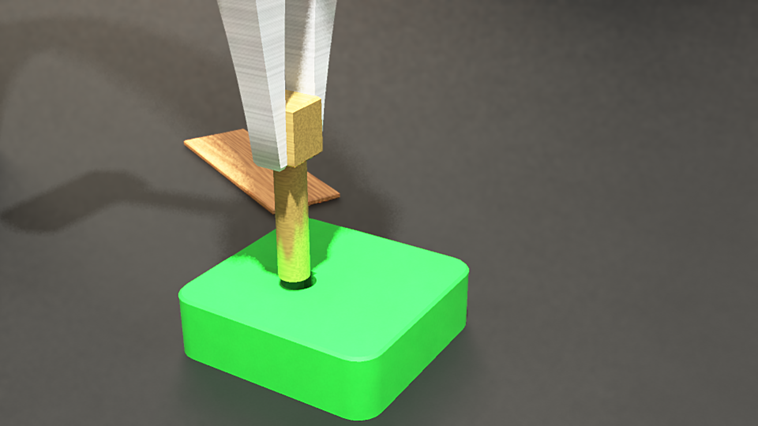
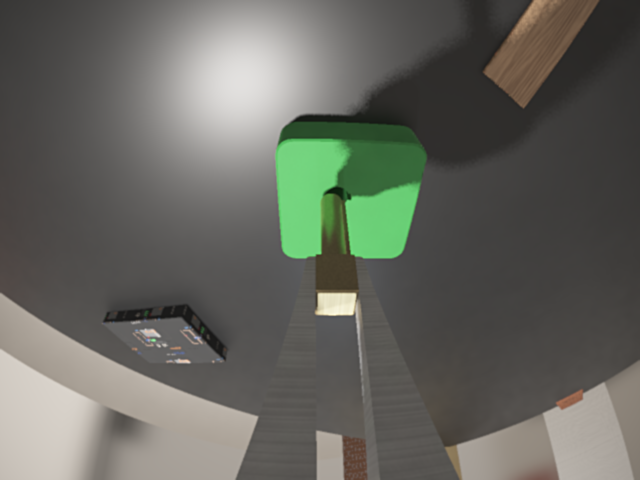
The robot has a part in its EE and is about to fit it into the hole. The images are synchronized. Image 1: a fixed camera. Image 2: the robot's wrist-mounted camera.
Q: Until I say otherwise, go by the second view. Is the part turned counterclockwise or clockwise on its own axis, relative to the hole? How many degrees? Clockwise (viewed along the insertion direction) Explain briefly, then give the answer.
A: Across its tip, its midline runs from [318, 202] to [343, 202]
Matched to the hole, that would run from [318, 202] to [343, 202]
So it's rolled about 0°
=> 0°
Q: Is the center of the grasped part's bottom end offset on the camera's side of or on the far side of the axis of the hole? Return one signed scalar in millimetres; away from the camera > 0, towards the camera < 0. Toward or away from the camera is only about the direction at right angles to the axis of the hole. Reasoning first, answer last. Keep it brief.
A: The second view: tip at [330, 202], hole at [336, 196]
The first view: tip at [294, 274], hole at [298, 280]
Let g be the gap along the axis, d the offset away from the second view's camera, and s the offset to the right in the second view
s ≈ -3.6 mm
In the second view it looks 3.0 mm out along the axis: 0.57 g + 0.82 d + 0.01 s = 3.0
In the first view it looks 2.7 mm out along the axis: 0.87 g - 0.25 d + 0.43 s = 2.7
Solving: g = 5.0 mm, d = 0.3 mm
=> 0.3
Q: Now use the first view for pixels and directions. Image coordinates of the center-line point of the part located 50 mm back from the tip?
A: [289, 151]
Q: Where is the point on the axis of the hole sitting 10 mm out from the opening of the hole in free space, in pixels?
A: [297, 258]
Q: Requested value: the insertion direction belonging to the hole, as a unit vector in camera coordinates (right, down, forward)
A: [0.00, 0.90, 0.43]
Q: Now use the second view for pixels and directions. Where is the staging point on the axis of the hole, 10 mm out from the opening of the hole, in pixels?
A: [337, 206]
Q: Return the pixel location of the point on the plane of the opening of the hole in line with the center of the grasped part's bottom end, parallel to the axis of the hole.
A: [330, 197]
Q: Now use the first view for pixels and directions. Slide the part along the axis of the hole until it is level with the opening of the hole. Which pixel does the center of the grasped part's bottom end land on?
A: [294, 285]
